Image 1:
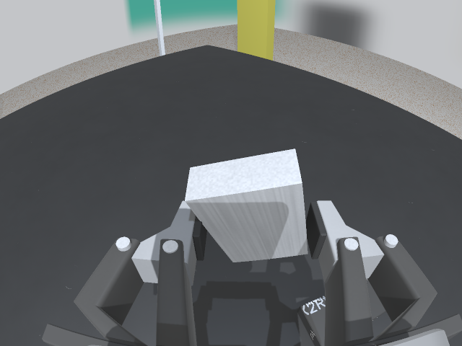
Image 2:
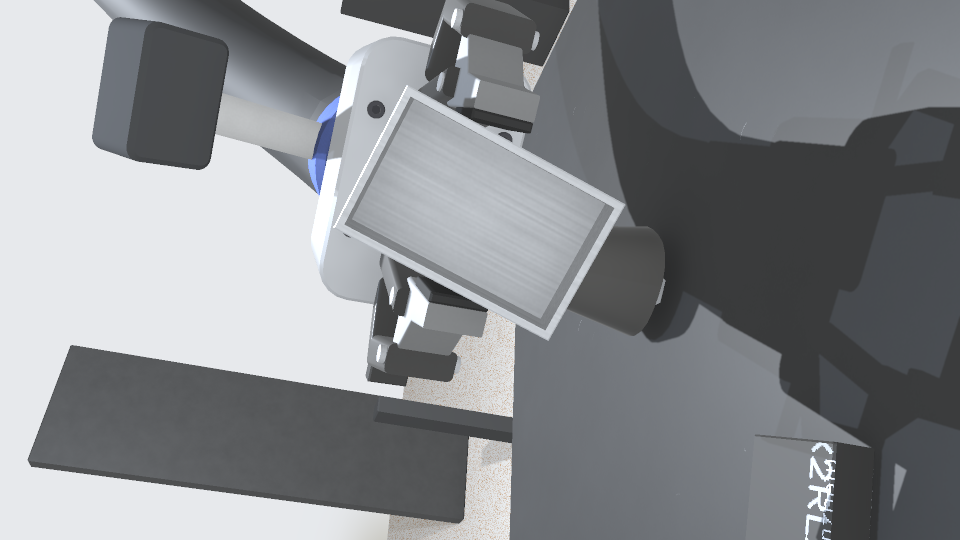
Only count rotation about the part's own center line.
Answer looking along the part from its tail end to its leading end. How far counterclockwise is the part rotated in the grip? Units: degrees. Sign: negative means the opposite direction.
15
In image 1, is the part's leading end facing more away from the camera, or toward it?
away
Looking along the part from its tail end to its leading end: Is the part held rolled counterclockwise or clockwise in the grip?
counterclockwise
